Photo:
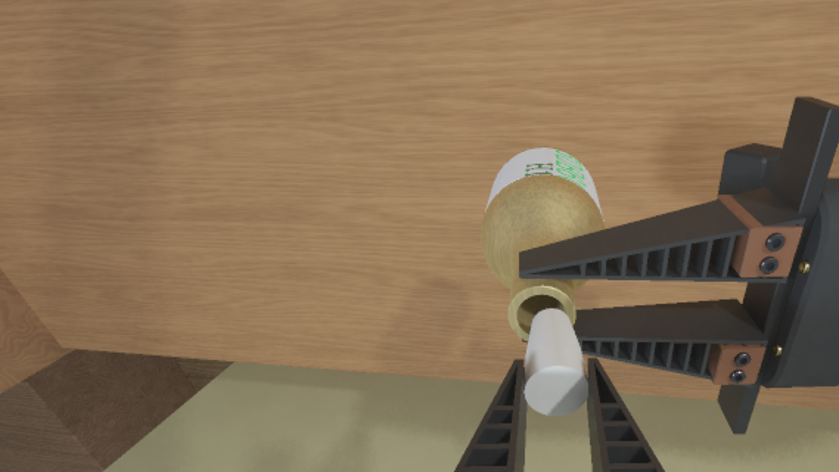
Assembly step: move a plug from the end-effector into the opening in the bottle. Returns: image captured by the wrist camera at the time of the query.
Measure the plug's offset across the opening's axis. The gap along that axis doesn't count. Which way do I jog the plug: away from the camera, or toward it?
away

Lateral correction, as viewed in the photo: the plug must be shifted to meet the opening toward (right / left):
Left

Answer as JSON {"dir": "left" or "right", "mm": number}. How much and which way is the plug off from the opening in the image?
{"dir": "right", "mm": 3.2}

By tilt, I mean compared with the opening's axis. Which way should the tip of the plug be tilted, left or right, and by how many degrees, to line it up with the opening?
Right, 2 degrees

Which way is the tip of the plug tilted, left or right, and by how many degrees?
Left, 2 degrees
